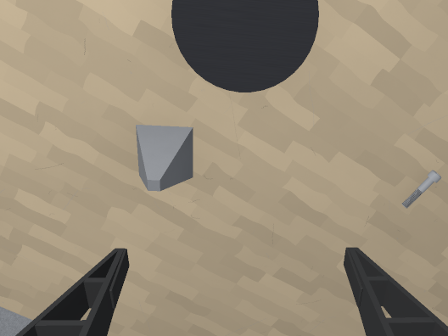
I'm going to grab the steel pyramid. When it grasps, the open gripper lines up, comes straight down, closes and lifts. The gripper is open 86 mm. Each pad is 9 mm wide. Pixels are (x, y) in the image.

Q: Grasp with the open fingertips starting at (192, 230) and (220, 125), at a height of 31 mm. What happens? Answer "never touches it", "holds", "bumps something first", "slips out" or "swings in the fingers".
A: never touches it
